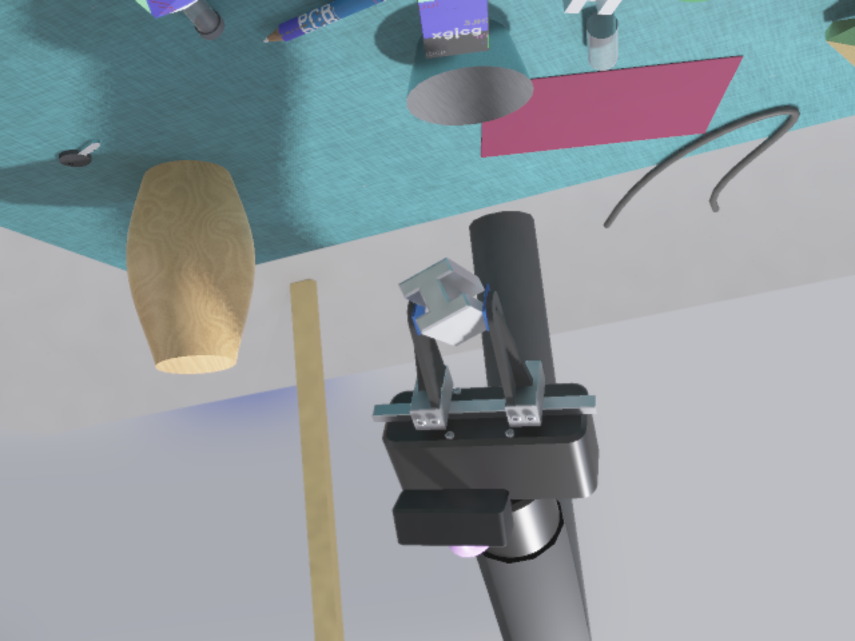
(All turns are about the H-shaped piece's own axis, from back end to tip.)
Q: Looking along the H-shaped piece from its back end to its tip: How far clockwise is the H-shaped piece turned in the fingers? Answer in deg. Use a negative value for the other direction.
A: 24
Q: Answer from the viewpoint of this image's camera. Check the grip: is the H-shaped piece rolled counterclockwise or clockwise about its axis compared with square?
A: Counterclockwise
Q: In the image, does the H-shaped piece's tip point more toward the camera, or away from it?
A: Toward
